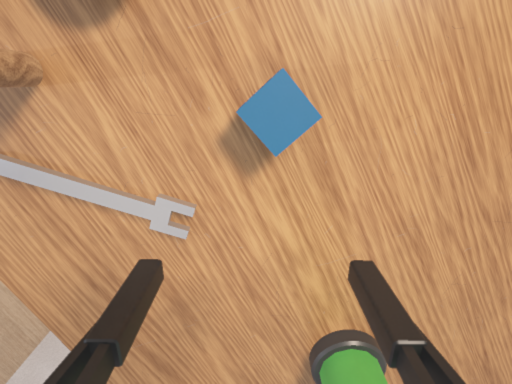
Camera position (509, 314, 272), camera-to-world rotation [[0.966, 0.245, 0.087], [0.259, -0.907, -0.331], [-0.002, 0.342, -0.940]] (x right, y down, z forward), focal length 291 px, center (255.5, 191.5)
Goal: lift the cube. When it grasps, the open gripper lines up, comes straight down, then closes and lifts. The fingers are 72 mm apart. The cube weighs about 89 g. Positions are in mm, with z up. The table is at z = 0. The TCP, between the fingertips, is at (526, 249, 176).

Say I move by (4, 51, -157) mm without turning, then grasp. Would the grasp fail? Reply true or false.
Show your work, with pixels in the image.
Open fingertips: (233, 110) and (319, 110)
Their height above the table: 19 mm
Way in: clear.
The fingers overlap it by 27 mm from their tips.
Width at the pads: 64 mm
Once gripped, the pads press on it head-on.
Weight: about 89 g
Center of mass: (277, 112), 2 mm horizontally from the middle of where it's gripped
The pads can hold that.
Answer: false

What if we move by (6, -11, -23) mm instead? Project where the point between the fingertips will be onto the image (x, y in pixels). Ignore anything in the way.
(262, 262)

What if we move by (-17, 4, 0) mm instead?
(215, 251)

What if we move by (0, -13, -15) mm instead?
(248, 274)

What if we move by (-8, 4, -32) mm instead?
(242, 219)

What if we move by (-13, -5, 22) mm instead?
(212, 316)

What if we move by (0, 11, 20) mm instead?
(265, 278)

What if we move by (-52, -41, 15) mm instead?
(93, 352)
